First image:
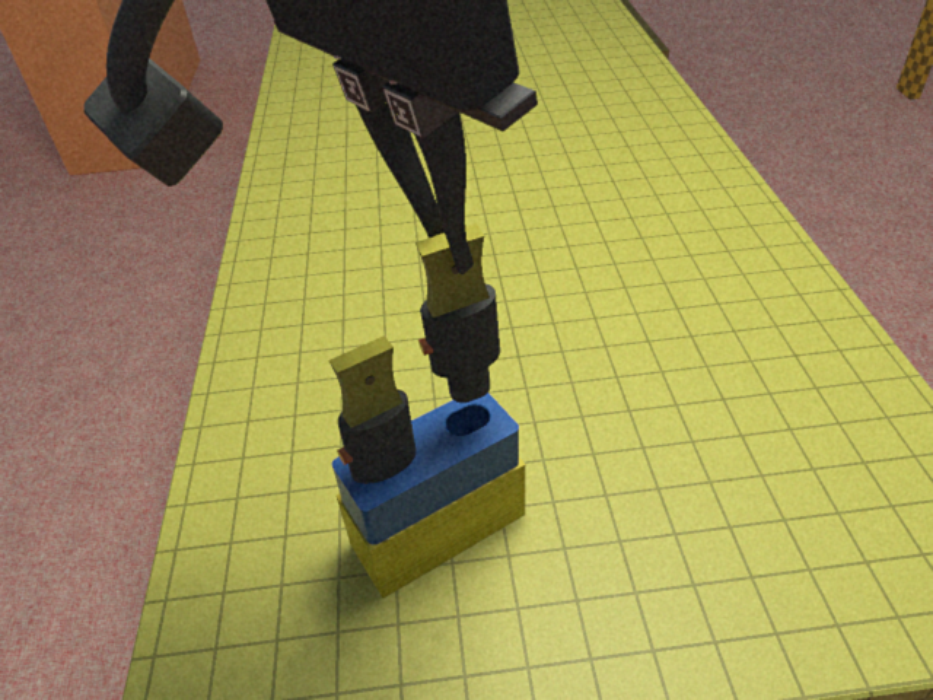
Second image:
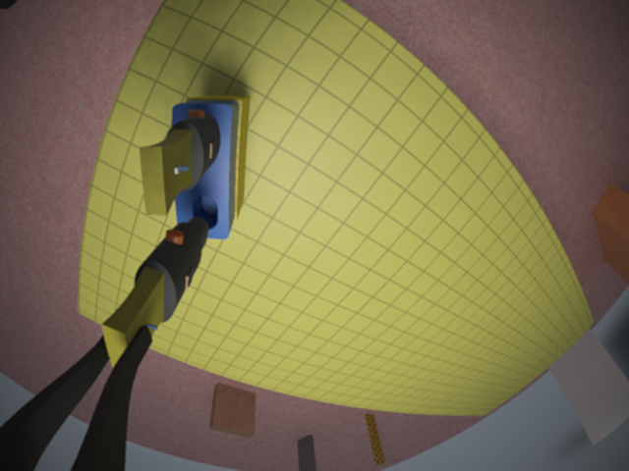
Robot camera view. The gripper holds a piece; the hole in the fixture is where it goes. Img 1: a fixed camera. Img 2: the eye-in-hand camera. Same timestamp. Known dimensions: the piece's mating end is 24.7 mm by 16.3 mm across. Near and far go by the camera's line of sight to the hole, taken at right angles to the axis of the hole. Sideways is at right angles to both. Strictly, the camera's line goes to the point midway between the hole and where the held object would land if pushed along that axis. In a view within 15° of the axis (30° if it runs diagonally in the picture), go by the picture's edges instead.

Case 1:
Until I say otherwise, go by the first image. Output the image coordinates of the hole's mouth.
[467, 419]
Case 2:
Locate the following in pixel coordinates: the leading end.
[470, 390]
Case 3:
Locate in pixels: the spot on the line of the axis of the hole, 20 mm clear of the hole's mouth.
[465, 396]
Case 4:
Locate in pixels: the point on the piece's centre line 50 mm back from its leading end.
[462, 331]
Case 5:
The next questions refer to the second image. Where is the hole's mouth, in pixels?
[205, 213]
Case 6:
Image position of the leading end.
[197, 232]
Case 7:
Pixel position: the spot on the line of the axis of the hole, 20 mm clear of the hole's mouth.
[198, 226]
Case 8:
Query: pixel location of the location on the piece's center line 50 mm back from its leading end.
[170, 270]
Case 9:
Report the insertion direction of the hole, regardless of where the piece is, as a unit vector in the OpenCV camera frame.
[-0.09, -0.52, 0.85]
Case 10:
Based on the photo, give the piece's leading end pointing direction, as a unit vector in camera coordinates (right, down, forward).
[-0.04, -0.45, 0.89]
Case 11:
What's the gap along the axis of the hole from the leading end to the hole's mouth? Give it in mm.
23.0 mm
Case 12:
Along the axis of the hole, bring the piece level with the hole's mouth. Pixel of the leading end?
[205, 217]
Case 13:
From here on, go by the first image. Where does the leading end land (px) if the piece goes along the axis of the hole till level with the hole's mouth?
[472, 416]
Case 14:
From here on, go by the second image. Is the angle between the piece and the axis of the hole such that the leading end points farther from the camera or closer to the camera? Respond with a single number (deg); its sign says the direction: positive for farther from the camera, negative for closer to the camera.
2
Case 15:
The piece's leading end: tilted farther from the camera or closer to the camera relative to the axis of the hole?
Farther
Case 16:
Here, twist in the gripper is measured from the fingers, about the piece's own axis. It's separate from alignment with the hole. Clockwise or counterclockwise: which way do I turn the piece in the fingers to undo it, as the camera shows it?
counterclockwise
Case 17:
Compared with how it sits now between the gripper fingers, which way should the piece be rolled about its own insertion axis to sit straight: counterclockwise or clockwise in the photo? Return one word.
counterclockwise
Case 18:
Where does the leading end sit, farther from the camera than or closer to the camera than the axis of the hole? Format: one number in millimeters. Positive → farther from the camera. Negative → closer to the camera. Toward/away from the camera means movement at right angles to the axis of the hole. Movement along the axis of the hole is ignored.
2.9
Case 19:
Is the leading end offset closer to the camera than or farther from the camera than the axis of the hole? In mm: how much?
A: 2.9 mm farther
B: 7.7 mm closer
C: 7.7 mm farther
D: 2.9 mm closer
A
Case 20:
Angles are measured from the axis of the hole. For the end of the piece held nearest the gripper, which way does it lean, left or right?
left
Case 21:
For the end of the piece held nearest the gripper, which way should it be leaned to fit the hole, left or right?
right
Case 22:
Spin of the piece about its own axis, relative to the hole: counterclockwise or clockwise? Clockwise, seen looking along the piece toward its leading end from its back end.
Clockwise
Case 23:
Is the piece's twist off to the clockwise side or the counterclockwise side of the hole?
clockwise
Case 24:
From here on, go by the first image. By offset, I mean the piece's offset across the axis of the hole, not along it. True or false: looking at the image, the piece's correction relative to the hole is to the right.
False
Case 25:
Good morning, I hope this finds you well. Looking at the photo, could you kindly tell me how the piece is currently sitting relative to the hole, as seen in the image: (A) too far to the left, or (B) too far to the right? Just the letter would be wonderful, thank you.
B
